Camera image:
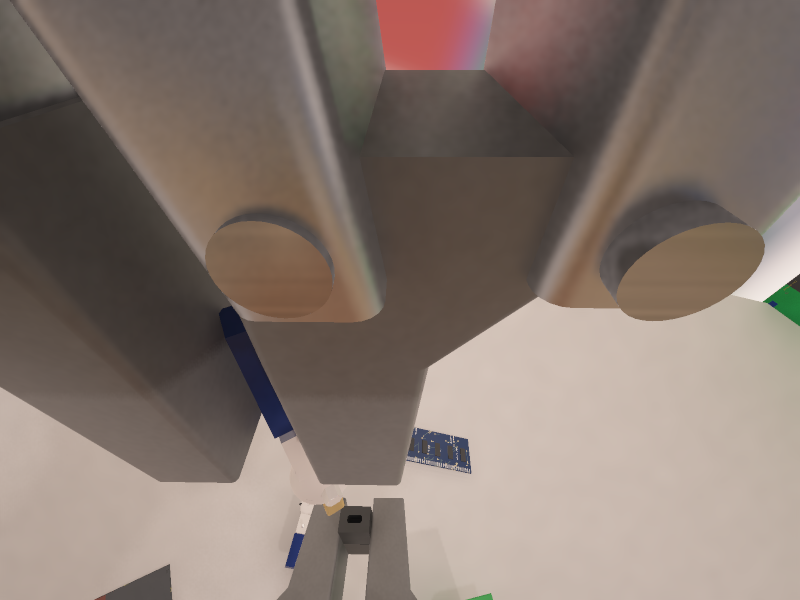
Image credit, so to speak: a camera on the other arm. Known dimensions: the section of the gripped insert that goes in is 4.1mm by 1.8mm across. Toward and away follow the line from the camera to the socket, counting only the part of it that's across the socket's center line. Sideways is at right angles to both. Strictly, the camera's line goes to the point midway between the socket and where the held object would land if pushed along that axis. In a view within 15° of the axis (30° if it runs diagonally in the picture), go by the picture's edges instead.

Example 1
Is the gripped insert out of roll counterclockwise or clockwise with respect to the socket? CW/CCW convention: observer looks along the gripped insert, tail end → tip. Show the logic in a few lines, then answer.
Across its tip, its midline runs from (326, 513) to (343, 502)
Matched to the socket, that would run from (326, 507) to (344, 508)
So it's rolled about 32° counterclockwise
Final answer: Counterclockwise
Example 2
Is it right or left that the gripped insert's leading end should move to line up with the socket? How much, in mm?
Right, 3.2 mm
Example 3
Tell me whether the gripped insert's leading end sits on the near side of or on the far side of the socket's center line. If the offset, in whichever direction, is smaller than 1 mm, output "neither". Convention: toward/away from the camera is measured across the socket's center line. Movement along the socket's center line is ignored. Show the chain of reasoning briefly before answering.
Tip at (335, 507), socket at (354, 519)
Gap along the axis ≈ 27.9 mm
Pushed straight in, it lands at (351, 543)
Its miss has a component of 18.8 px to the near side
Scale that way ≈ 3.88 px/mm
Offset = 18.8 / 3.88 = 4.8 mm
Final answer: Near side
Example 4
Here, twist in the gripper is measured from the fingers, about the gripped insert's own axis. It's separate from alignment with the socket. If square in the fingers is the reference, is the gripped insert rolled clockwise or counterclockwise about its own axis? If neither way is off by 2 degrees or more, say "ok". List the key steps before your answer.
Across its tip, its midline runs from (326, 513) to (343, 502)
Square in the fingers, that would run from (326, 507) to (344, 507)
So it's rolled about 32° counterclockwise
Final answer: Counterclockwise
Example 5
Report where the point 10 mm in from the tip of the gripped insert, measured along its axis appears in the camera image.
(329, 490)
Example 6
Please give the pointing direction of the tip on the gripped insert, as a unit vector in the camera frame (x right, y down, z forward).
[0.00, 0.77, 0.64]
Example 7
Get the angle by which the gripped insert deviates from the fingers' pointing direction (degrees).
3 degrees
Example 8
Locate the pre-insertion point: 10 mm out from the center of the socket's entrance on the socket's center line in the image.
(350, 506)
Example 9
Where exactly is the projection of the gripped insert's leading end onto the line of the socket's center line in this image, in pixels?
(340, 479)
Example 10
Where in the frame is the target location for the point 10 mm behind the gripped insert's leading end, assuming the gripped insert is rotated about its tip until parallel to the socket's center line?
(327, 490)
